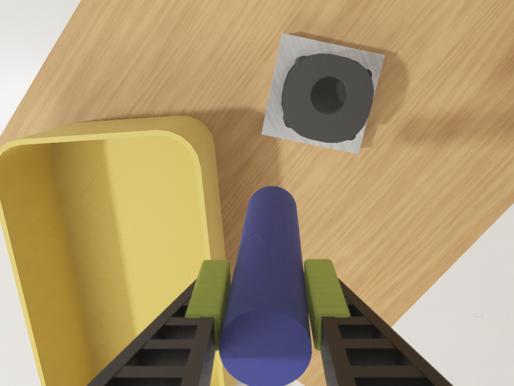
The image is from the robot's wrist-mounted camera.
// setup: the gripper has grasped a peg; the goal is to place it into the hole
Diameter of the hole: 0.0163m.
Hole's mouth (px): (329, 95)
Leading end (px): (272, 209)
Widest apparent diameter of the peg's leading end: 49 px
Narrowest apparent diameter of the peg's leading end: 46 px
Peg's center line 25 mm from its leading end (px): (270, 241)
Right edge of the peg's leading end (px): (296, 210)
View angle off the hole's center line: 9 degrees
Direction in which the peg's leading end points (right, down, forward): [0.05, -0.30, 0.95]
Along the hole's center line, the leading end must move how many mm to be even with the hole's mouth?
Hard to tell when looking along the axis: probably 57 to 79 mm. A side view would help.
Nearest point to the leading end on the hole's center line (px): (364, 112)
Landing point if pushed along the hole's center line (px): (269, 160)
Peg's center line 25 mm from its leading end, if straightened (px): (273, 239)
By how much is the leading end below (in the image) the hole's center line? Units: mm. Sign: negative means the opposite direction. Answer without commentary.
30.5
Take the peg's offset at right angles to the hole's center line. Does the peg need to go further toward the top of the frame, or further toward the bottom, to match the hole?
Further toward the top
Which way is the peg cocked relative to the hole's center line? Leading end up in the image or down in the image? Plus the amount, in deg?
1 degree up
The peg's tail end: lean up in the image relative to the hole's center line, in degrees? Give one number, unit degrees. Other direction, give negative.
-1
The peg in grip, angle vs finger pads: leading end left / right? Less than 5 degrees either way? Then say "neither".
neither
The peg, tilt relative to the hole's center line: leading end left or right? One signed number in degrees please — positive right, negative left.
2
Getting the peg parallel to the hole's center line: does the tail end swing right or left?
Right
